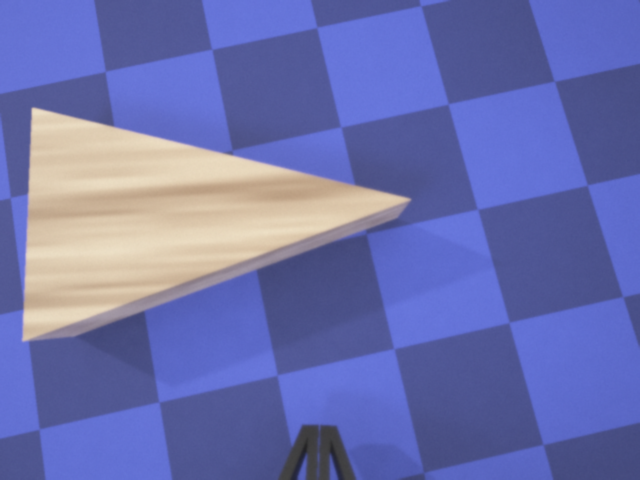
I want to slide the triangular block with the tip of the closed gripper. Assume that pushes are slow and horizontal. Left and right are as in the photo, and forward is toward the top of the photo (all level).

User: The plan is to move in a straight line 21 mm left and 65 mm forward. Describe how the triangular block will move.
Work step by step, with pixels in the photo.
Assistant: The push goes from [319, 431] to [245, 193].
In the photo, it goes mostly up.
The center of mass is at [170, 221].
The push's line passes right of the center of mass.
Pushing up, right of the center of mass, turns it counterclockwise.
Answer: It slides, and turns counterclockwise by about 25° (seen from above).
